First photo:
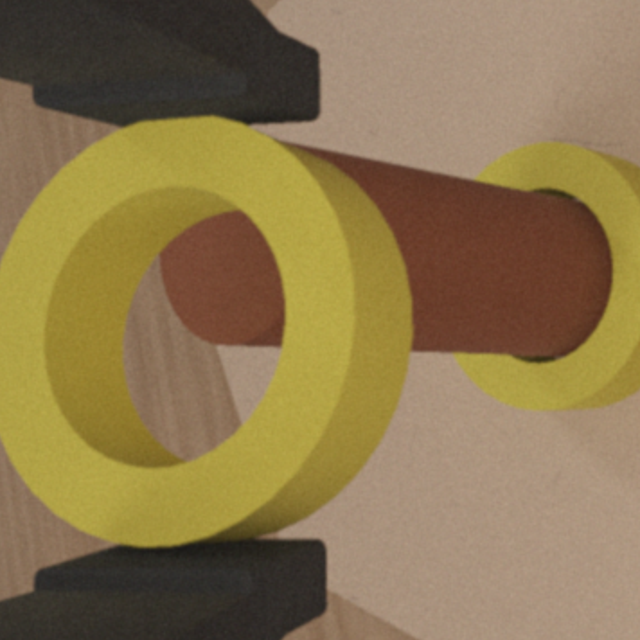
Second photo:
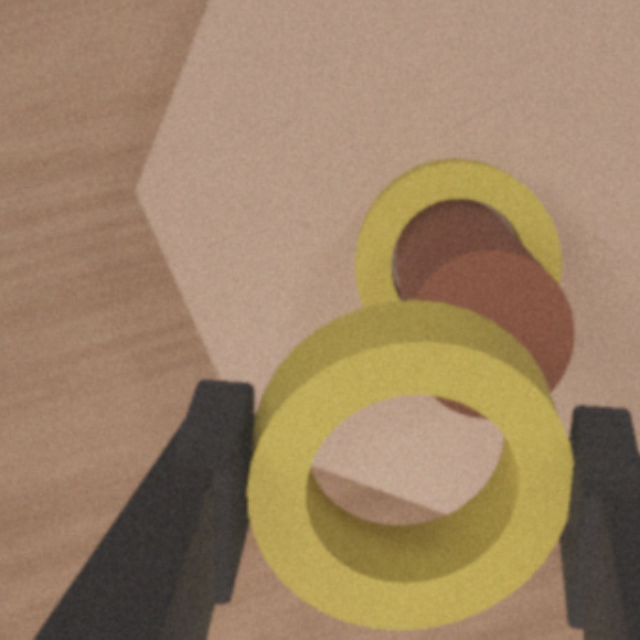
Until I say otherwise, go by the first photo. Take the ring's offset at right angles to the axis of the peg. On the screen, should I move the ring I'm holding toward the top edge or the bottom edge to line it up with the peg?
top
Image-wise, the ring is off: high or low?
Low
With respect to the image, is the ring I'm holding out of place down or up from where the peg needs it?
down
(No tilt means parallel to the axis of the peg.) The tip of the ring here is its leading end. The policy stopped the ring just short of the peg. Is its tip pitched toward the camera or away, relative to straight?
Its tip is pitched away from the camera.
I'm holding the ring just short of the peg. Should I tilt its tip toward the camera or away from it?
Toward the camera.
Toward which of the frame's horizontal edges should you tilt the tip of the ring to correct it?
Toward the top edge
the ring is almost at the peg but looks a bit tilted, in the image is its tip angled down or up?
its tip is angled down.
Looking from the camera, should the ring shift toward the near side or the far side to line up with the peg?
Far side
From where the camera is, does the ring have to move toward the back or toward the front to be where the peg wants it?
back
